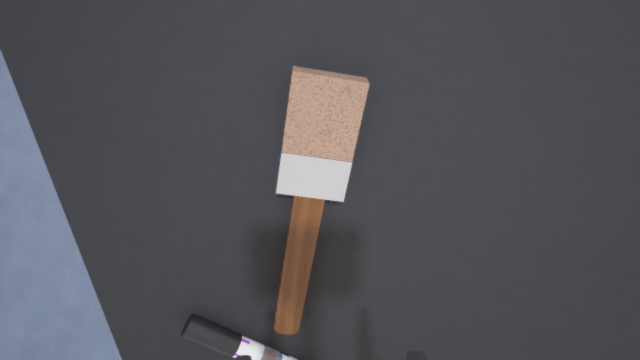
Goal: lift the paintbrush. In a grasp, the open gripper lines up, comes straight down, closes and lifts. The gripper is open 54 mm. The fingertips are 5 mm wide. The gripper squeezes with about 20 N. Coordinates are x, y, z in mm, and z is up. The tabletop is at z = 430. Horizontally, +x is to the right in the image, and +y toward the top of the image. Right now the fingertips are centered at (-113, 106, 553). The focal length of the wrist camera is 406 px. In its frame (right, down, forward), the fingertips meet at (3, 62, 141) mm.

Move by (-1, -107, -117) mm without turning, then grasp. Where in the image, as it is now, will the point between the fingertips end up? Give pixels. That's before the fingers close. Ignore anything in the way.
(318, 321)

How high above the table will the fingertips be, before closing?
5 mm

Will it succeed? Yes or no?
No
